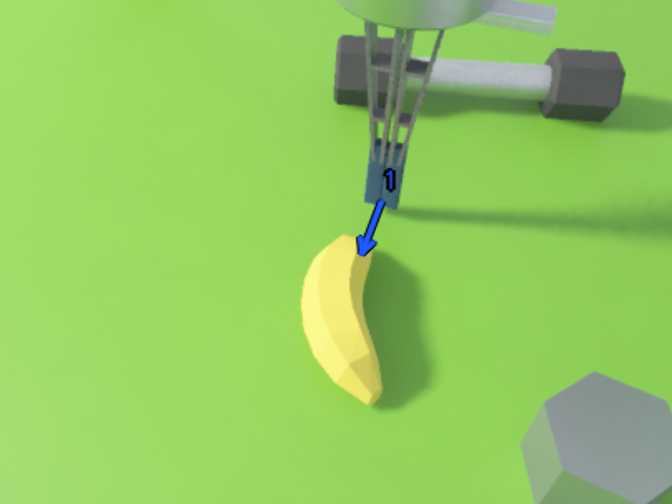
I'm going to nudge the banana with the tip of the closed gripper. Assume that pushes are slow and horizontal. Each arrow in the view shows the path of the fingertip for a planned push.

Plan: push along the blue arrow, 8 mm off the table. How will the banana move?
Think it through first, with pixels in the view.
The push goes from (381, 202) to (362, 252).
In the view, it goes mostly down.
The center of mass is at (340, 305). Projected to the push's height, it's at (339, 311).
The push's line passes through the center of mass.
Pushing down, through the center of mass, slides it with almost no turn.
Answer: It slides along with almost no turn.
